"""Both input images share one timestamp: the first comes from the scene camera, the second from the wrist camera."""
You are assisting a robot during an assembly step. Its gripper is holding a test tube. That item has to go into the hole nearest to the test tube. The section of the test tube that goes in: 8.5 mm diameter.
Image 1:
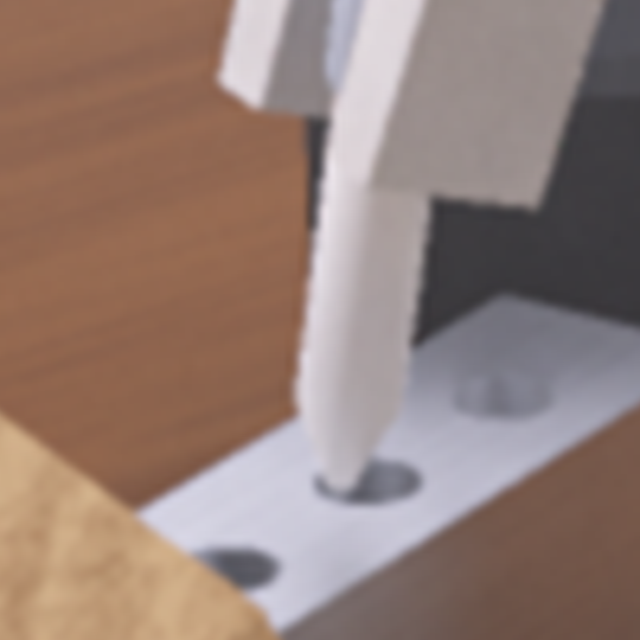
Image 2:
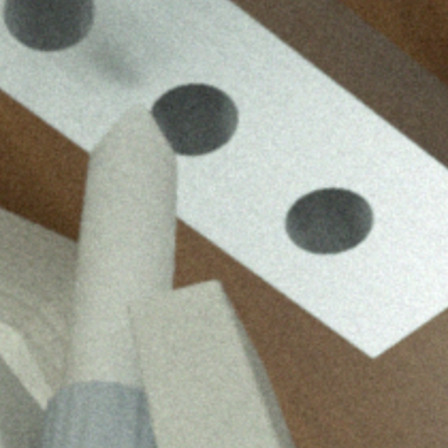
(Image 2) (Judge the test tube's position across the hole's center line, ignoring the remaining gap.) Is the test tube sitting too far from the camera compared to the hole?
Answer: No
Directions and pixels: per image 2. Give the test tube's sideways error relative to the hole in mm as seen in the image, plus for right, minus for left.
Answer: -5.3 mm
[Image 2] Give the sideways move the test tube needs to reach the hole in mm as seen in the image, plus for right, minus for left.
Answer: +5.3 mm
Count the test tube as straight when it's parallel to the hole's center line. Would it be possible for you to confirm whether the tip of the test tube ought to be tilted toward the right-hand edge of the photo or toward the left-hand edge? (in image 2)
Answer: It ought to be tilted toward the left-hand edge.
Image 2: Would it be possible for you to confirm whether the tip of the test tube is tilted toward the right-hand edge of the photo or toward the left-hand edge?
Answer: It is tilted toward the right-hand edge.
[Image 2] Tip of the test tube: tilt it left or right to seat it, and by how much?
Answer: Left by 9°
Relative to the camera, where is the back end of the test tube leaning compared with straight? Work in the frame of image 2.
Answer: Away from the camera
